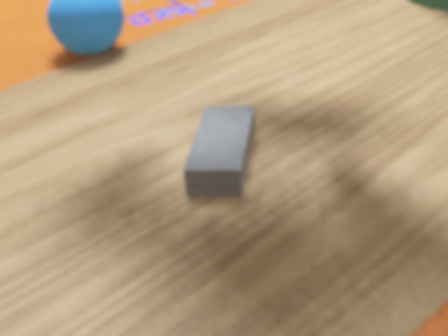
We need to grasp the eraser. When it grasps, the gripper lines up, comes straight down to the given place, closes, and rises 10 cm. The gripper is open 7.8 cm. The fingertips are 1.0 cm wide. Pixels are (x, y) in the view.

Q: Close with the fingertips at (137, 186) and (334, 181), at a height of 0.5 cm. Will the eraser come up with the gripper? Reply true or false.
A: true
